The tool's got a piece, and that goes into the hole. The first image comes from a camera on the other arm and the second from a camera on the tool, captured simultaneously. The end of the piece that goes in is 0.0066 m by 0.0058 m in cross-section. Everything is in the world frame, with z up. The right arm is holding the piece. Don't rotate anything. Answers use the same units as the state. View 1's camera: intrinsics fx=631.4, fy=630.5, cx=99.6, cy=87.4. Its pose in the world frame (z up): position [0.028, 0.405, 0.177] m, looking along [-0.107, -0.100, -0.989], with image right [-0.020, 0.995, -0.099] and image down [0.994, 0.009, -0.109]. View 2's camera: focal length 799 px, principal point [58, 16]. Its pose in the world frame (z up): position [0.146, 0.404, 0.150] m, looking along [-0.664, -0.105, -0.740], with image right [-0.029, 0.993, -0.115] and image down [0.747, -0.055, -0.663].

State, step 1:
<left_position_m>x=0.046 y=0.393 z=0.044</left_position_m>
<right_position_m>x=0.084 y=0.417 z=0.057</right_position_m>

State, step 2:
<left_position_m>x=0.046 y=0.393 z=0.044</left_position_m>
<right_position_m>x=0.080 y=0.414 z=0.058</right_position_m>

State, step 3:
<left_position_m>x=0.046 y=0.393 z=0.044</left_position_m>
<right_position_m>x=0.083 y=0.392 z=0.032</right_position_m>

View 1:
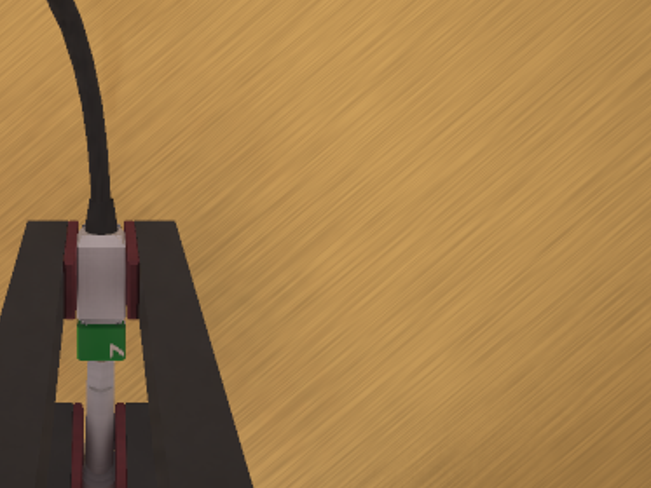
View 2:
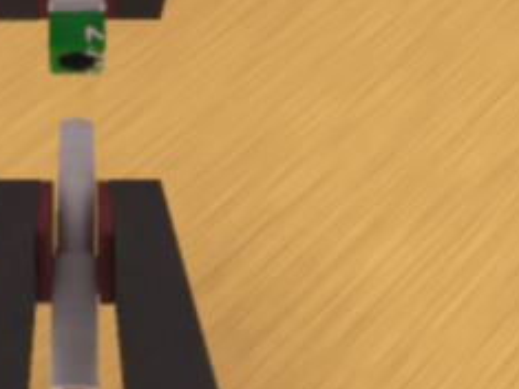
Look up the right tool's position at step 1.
x=0.084 y=0.417 z=0.057

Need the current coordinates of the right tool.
x=0.083 y=0.392 z=0.032
